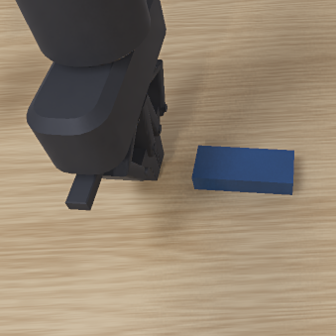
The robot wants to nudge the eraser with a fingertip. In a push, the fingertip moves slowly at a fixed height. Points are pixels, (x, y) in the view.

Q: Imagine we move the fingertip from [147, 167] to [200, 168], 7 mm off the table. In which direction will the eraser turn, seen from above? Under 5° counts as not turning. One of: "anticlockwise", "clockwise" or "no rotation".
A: no rotation

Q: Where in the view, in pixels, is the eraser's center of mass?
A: [244, 169]

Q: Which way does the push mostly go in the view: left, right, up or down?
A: right
